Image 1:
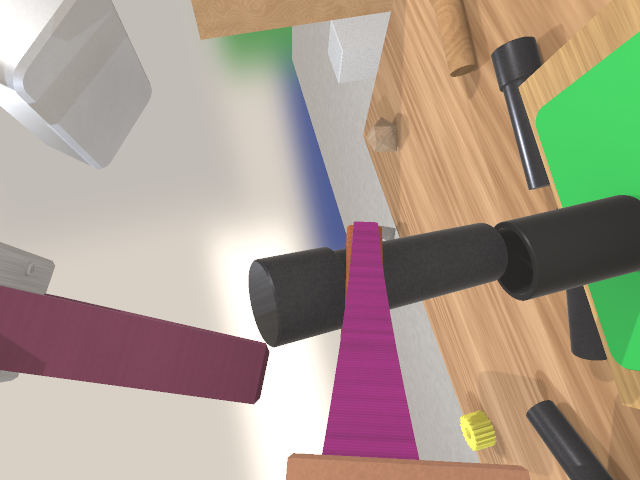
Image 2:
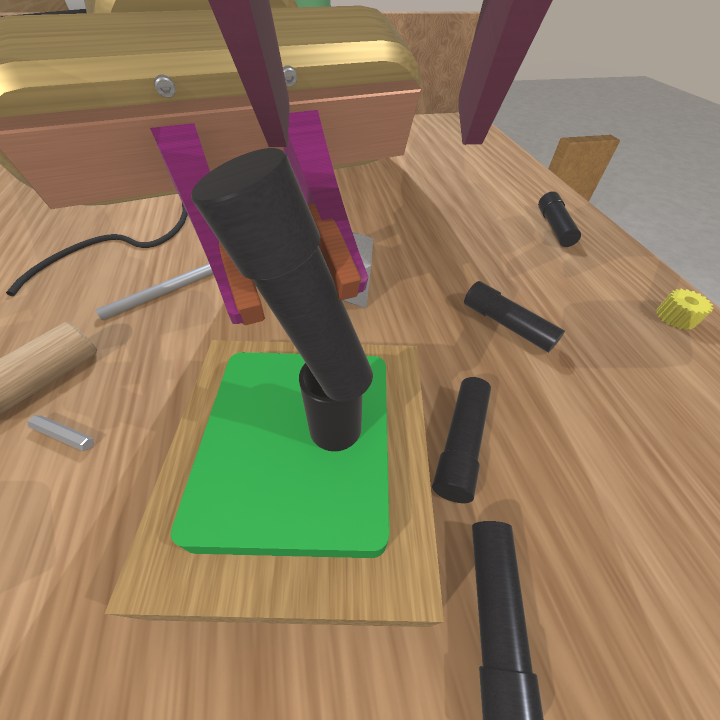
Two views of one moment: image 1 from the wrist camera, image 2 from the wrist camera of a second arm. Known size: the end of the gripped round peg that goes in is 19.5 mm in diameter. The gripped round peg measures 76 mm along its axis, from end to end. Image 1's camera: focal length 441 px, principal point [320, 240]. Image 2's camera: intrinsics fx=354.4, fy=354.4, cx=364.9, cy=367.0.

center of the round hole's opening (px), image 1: [510, 261]
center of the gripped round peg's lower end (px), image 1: [483, 252]
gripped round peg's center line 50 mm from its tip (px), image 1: [350, 283]
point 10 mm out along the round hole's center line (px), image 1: [480, 268]
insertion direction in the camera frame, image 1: [0.97, -0.22, 0.14]
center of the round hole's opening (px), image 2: [330, 375]
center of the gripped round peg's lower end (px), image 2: [347, 379]
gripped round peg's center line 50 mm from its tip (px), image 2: [289, 270]
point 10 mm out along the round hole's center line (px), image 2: [329, 358]
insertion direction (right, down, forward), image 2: [-0.02, 0.62, 0.78]
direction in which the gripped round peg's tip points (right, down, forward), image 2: [0.27, 0.61, 0.75]
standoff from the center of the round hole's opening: 4 mm
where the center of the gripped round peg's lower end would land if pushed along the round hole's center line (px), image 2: [347, 385]
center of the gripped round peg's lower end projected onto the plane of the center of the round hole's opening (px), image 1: [494, 249]
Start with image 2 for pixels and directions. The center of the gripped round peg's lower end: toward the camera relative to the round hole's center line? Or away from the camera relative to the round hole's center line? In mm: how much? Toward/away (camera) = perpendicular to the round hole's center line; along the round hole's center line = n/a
toward, 6 mm
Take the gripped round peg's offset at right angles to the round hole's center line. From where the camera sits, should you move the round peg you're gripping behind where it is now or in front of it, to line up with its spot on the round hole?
Behind
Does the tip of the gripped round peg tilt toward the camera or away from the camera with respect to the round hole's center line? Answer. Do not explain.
toward
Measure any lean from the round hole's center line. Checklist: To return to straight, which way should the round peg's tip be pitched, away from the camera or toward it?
The tip should be pitched 2.0° away from the camera.
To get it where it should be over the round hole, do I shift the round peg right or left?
left
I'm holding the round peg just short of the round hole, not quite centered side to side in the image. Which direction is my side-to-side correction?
Leftward.
